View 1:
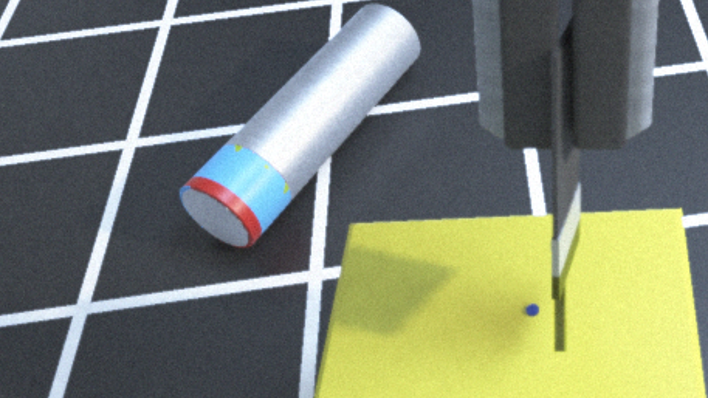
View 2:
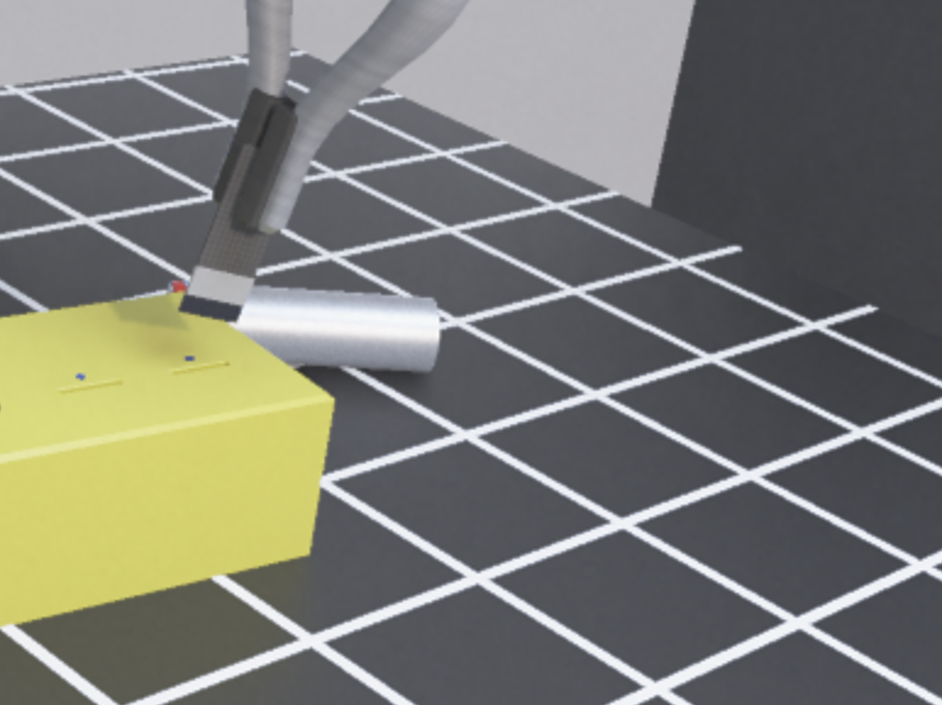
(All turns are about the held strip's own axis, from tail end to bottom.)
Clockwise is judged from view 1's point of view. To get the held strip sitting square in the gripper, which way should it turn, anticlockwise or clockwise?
anticlockwise
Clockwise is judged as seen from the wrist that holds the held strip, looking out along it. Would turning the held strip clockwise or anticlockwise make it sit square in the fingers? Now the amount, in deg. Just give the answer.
anticlockwise, 13°
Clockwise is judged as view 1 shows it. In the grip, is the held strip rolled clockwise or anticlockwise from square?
clockwise
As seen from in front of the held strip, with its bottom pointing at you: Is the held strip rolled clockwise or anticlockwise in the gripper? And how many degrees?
anticlockwise, 13°
